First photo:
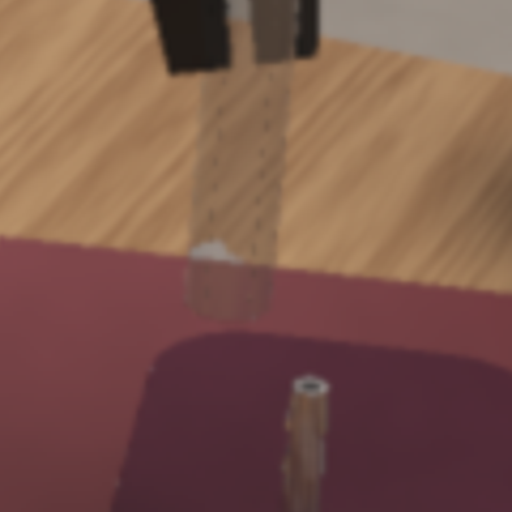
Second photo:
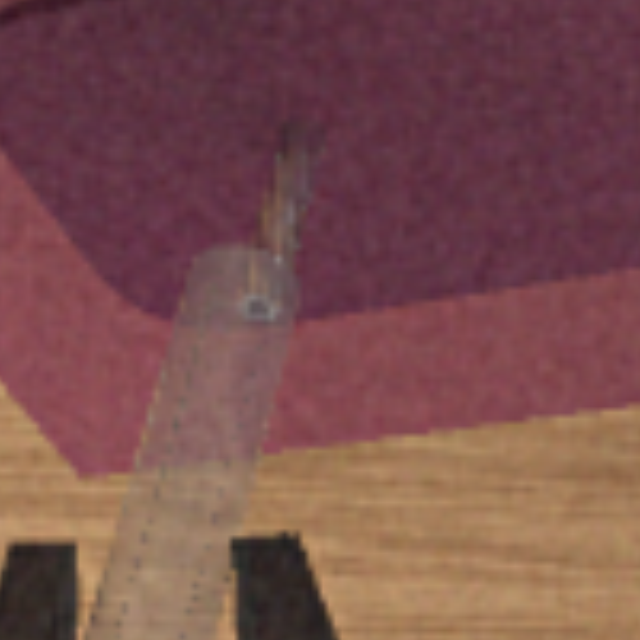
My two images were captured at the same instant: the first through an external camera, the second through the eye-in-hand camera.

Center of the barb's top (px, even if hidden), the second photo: (258, 308)
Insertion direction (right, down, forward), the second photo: [0.22, -0.73, 0.65]

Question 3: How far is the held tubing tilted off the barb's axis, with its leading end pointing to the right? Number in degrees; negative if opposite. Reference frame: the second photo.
0
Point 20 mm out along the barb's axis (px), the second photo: (205, 507)
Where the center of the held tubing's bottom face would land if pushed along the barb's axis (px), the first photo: (223, 351)
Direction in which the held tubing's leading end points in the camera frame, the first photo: [-0.04, 0.86, 0.51]

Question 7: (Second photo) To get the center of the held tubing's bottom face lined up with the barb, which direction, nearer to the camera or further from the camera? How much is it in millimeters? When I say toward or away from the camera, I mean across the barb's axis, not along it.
Further, 10.6 mm

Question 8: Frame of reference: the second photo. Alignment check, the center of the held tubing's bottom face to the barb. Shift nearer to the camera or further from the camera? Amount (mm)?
Further, 10.6 mm
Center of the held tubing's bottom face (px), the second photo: (246, 279)
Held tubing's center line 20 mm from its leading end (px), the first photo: (242, 122)

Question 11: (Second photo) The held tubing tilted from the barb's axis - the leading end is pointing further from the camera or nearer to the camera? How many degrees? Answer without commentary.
0°
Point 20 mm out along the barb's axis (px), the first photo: (328, 206)
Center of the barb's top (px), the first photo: (310, 386)
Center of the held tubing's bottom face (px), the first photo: (227, 303)
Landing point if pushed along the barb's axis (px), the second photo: (260, 225)
